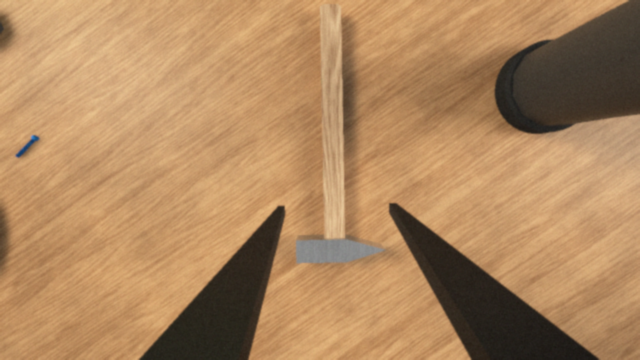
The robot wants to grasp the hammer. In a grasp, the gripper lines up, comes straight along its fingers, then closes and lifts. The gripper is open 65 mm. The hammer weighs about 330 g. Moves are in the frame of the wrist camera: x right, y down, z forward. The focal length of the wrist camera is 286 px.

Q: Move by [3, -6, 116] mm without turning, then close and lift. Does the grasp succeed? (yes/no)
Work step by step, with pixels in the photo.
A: Open fingertips: [301, 192] and [364, 190]
Their height above the table: 7 mm
Way in: clear.
The fingers overlap it by 12 mm from their tips.
Width at the pads: 20 mm
Once gripped, the pads press on it head-on.
Weight: about 330 g
Center of mass: [331, 230]
The pads can hold that.
Answer: yes
